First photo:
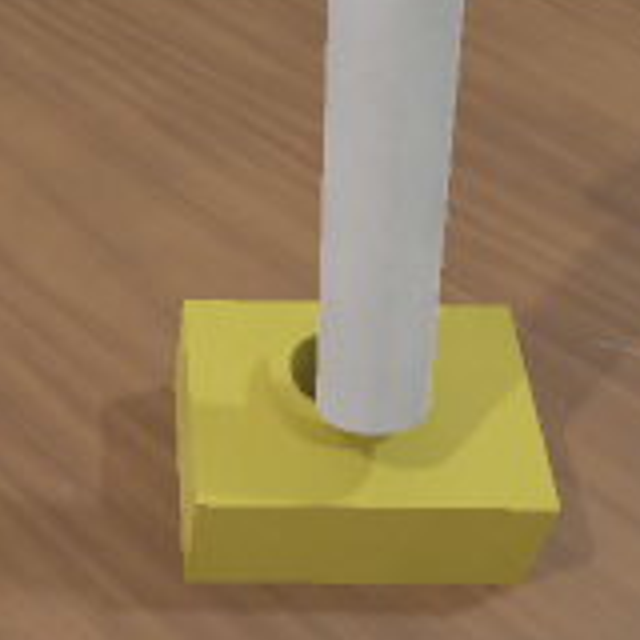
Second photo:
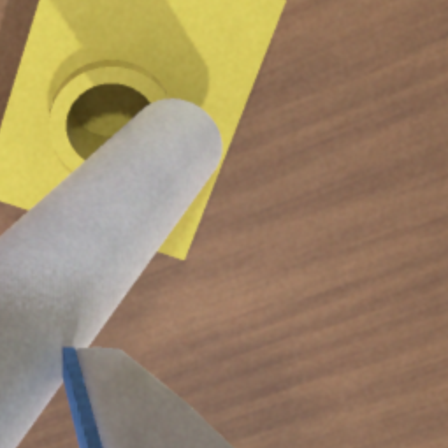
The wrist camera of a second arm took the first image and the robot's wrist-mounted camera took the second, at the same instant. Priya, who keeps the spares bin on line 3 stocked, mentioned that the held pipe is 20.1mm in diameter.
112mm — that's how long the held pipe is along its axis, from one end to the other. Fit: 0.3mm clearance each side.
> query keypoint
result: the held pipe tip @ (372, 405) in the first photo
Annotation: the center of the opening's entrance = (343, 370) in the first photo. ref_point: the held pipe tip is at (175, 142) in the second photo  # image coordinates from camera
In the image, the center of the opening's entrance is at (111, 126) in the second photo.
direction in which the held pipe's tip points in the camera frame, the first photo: [0.06, 0.82, 0.57]
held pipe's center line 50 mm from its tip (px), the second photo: (96, 229)
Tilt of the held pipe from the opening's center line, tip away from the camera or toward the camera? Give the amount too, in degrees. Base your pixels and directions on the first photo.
toward, 17 degrees
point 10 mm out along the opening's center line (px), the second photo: (112, 141)
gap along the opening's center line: 6 mm
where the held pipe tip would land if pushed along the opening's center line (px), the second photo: (173, 134)
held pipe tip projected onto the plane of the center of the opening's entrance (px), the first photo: (366, 425)
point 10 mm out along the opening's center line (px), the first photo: (353, 333)
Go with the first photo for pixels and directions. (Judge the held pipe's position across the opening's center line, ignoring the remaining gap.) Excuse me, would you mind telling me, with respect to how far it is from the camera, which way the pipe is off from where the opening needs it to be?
Too near the camera
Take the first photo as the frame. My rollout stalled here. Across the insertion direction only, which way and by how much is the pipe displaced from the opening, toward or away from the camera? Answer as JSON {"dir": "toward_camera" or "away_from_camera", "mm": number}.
{"dir": "toward_camera", "mm": 12}
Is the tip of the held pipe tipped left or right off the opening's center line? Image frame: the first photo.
right
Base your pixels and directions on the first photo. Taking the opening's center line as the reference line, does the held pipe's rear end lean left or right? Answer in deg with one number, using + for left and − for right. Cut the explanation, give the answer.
11
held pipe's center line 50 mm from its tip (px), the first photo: (387, 132)
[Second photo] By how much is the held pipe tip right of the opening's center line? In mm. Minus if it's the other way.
13
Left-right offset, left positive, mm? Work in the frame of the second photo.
-13 mm
